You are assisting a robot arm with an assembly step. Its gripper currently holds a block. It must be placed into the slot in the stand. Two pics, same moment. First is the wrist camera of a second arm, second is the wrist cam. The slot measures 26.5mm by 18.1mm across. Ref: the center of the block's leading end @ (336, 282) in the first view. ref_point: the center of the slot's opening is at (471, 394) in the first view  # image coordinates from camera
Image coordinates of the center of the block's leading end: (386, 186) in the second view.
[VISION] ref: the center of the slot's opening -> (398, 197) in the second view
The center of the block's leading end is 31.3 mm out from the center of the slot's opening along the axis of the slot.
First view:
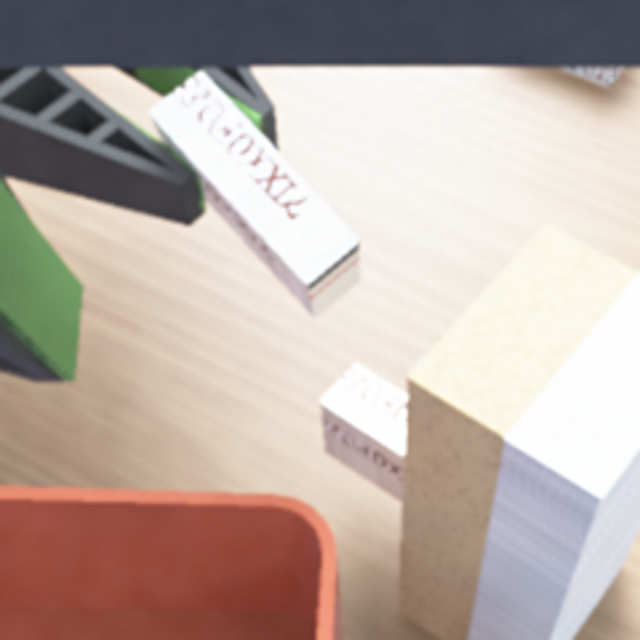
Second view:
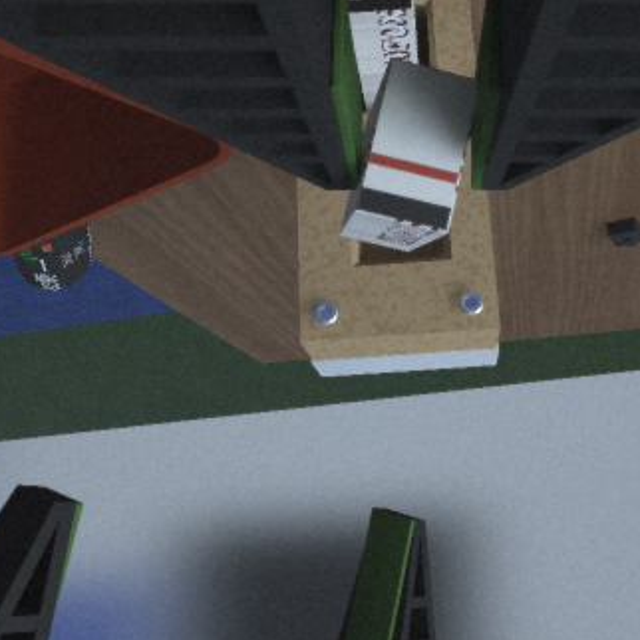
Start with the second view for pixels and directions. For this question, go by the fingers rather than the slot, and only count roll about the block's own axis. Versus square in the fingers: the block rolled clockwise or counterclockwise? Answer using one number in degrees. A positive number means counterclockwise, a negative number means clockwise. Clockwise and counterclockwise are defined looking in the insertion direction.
-13
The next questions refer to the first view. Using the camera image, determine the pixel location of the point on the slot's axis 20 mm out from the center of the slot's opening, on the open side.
(386, 342)
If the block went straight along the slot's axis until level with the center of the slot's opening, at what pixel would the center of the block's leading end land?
(473, 364)
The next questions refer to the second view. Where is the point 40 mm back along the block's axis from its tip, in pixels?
(415, 150)
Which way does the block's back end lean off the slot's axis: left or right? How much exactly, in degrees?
right, 7 degrees
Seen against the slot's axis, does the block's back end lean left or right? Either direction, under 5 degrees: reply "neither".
right
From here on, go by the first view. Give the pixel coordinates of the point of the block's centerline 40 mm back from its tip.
(199, 134)
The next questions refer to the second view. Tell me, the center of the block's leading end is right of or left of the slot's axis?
left
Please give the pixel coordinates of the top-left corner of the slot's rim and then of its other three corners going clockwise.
(353, 144), (436, 138), (444, 253), (358, 259)
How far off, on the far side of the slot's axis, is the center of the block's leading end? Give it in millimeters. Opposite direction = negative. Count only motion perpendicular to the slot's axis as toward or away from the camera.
-10.1
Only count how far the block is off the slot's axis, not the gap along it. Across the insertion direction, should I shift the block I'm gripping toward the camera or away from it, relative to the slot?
I should shift it away from the camera.
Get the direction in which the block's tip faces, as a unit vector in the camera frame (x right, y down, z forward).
[-0.13, 0.08, 0.99]
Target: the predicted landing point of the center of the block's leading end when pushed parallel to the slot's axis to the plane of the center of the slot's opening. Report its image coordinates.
(397, 243)
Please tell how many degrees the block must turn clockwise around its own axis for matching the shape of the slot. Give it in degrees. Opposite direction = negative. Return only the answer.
-16
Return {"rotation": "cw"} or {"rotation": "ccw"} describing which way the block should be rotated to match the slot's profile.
{"rotation": "ccw"}
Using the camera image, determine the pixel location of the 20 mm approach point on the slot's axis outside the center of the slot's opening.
(391, 159)
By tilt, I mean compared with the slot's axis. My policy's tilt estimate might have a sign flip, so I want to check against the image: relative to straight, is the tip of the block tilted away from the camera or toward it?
The tip is tilted away from the camera.
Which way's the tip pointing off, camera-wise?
Away from the camera.
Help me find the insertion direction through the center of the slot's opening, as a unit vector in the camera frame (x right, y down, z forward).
[0.04, 0.34, 0.94]
